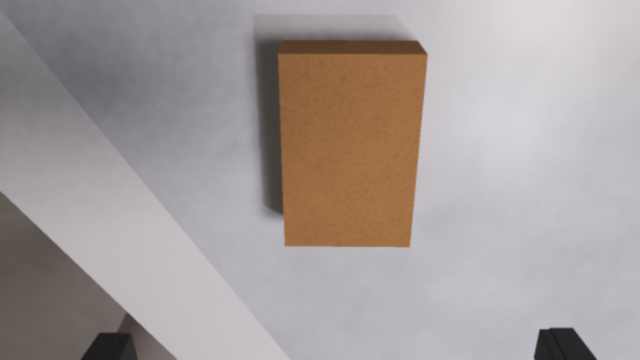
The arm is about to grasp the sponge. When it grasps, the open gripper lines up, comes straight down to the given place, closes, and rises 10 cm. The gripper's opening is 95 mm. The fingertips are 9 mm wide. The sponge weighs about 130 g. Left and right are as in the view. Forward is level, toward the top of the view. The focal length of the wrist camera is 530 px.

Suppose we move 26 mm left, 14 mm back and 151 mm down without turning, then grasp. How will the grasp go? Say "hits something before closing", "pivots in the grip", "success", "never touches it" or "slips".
hits something before closing

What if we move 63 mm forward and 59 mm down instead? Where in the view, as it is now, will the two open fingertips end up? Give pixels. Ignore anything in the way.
(168, 30) and (502, 22)

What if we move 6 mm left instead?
(110, 346) and (509, 342)

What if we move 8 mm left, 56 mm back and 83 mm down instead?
(200, 303) and (422, 300)

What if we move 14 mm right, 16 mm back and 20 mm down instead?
(216, 338) and (551, 335)

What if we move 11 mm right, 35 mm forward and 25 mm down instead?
(189, 168) and (572, 162)

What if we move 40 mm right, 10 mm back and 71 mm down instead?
(310, 227) and (572, 223)
